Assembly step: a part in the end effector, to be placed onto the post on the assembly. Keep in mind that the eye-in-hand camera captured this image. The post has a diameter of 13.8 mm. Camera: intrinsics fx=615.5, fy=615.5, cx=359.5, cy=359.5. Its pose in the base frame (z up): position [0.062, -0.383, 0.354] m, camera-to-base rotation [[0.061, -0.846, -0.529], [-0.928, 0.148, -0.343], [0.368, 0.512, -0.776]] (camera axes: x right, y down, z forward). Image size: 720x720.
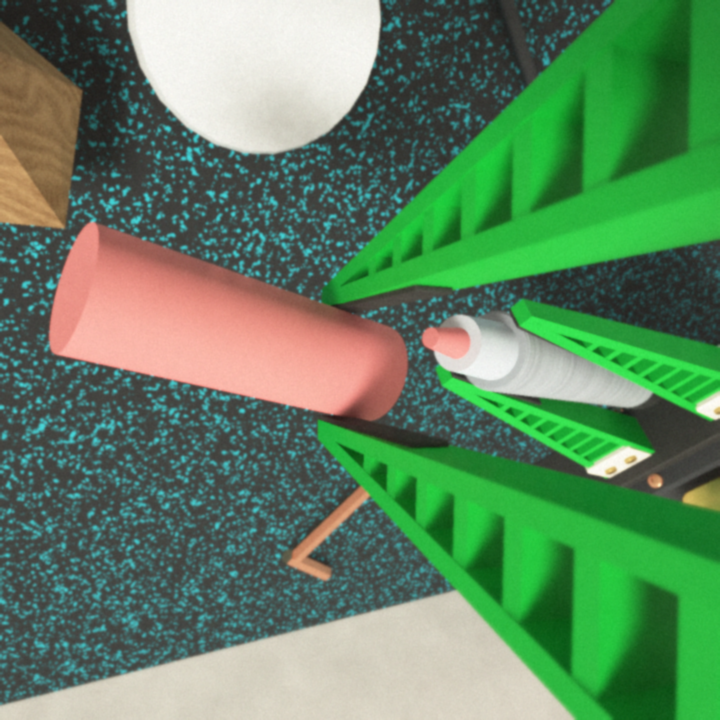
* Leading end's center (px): (374, 373)
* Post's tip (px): (430, 337)
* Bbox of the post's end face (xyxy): [422, 327, 438, 347]
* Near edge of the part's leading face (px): (406, 379)
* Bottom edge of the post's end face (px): (428, 347)
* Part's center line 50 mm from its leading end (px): (87, 291)
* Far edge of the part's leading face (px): (345, 367)
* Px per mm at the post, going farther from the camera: 3.9
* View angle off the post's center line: 38 degrees
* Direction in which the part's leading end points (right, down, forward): [0.76, 0.22, 0.61]
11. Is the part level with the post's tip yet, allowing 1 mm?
No
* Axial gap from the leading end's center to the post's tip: 19.2 mm
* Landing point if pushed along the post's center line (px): (437, 381)
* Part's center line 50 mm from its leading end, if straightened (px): (97, 338)
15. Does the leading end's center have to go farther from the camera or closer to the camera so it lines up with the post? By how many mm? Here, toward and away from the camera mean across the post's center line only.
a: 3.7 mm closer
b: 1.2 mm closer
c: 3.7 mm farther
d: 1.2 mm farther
c
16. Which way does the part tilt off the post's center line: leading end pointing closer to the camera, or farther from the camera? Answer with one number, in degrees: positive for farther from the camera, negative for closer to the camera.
-8
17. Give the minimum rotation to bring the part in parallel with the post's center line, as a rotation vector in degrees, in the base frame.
[9, -5, 2]
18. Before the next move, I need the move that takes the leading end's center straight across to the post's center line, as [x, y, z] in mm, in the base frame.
[6.2, -1.0, -6.9]
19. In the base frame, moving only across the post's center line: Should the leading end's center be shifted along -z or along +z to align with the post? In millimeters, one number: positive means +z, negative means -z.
-6.9
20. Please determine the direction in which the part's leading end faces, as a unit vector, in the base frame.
[-0.47, -0.88, -0.08]
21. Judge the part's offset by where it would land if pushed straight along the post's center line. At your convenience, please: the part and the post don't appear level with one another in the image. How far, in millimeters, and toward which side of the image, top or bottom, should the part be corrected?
Toward the top, 8.5 mm
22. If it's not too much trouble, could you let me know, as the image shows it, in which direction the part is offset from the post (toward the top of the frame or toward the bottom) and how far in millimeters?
Toward the bottom of the frame, 8.5 mm
